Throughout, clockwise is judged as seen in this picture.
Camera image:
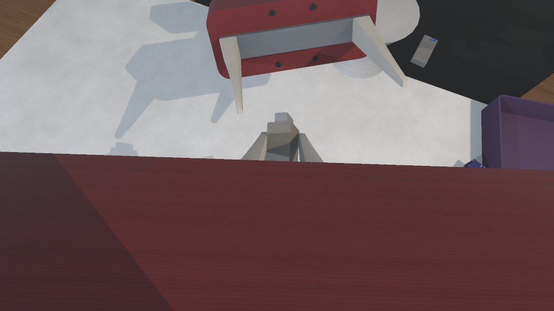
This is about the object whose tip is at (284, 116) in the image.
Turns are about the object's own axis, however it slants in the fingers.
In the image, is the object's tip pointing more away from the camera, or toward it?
Away
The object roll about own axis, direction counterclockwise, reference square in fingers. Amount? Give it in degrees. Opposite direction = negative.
+18
